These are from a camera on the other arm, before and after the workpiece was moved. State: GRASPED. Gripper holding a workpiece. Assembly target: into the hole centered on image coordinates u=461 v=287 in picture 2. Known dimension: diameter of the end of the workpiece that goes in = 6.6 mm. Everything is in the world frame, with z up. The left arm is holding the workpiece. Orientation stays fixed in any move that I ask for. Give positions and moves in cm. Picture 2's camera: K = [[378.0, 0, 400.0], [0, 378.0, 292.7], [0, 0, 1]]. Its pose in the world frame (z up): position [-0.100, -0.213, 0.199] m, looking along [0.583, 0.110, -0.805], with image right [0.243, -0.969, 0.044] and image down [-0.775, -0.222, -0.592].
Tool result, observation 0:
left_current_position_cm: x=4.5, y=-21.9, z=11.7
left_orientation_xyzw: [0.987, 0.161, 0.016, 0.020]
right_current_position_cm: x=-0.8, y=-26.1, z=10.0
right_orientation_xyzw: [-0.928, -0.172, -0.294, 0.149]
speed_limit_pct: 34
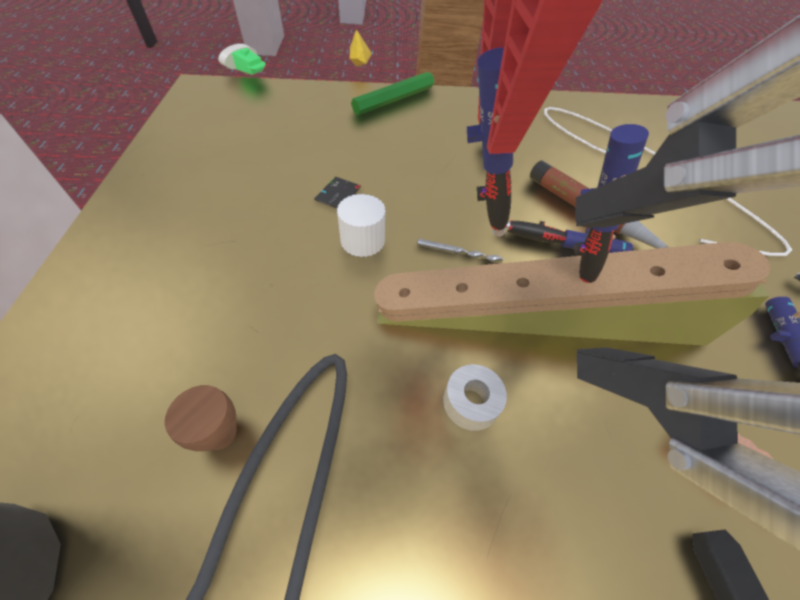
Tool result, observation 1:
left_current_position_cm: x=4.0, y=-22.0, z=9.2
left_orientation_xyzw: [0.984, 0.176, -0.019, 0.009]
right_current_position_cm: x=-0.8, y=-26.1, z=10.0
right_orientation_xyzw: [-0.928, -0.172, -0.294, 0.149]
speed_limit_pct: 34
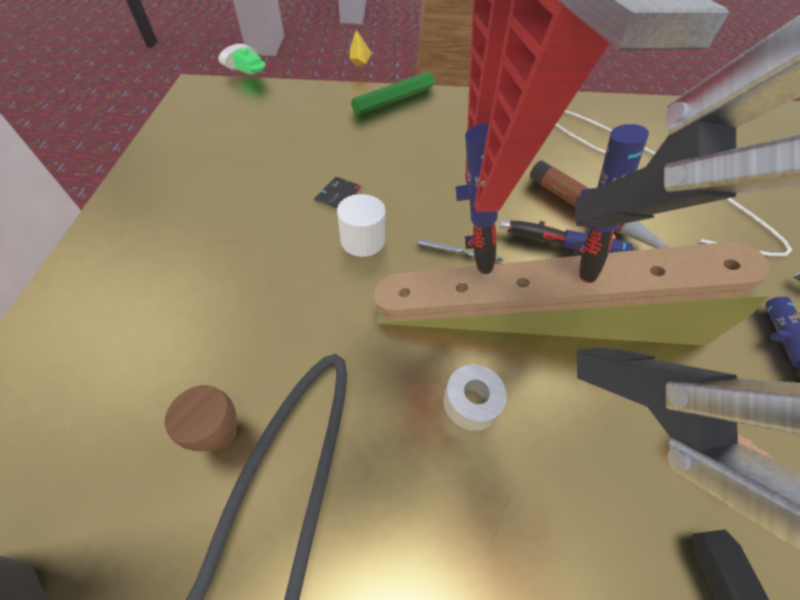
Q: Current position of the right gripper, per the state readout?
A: x=-0.8, y=-26.1, z=10.0
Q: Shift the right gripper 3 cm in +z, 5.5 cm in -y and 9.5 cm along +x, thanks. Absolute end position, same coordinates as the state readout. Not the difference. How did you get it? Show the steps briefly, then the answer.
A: Now at x=-0.8, y=-26.1, z=10.0
Move by x=9.5, y=-5.5, z=3.0
x: -0.8 + 9.5 = 8.7
y: -26.1 - 5.5 = -31.6
z: 10.0 + 3.0 = 13.0
=> x=8.7, y=-31.6, z=13.0
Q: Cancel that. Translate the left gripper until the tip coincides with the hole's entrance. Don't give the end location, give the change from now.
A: x=-0.8, y=1.2, z=-0.6
